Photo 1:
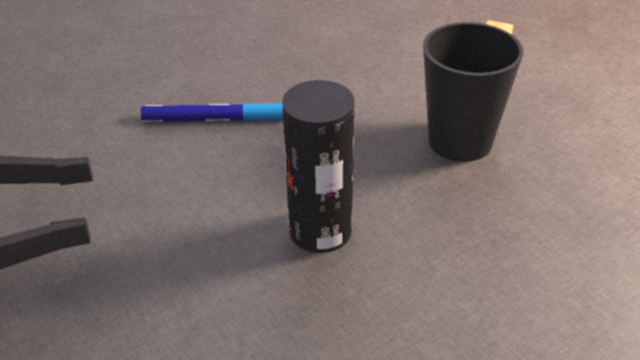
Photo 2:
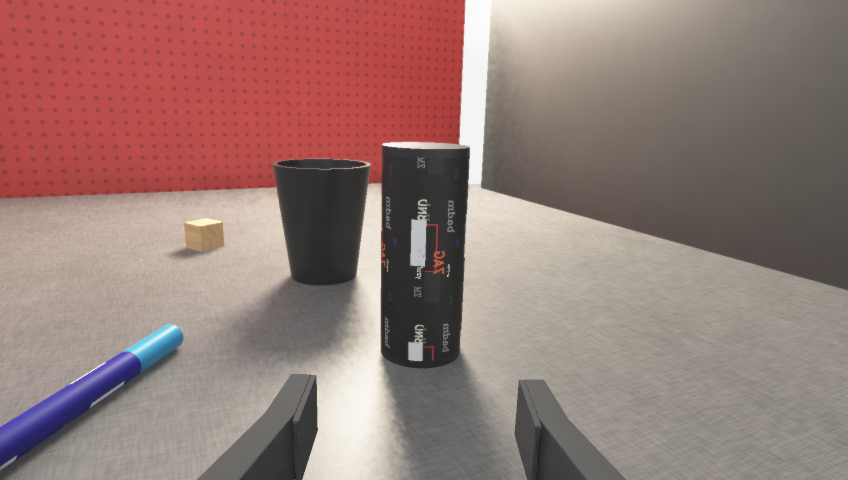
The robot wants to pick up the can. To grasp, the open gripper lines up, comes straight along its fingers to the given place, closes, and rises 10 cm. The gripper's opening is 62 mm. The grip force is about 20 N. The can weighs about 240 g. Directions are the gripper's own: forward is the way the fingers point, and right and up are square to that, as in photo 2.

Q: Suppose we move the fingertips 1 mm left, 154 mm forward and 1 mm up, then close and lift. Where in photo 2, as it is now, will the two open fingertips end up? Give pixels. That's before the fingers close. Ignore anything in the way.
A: (365, 260) and (470, 263)

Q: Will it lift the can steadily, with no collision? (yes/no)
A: no

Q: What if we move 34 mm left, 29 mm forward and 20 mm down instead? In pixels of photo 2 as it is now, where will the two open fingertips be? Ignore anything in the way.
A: (242, 406) and (409, 410)

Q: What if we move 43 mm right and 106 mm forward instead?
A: (442, 291) and (565, 294)

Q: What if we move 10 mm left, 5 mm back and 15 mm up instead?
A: (278, 365) and (487, 369)

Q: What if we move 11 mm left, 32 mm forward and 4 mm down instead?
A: (304, 364) and (471, 368)

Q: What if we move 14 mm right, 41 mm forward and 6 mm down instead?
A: (374, 361) and (534, 364)

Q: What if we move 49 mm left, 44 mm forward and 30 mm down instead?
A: (217, 407) and (371, 411)
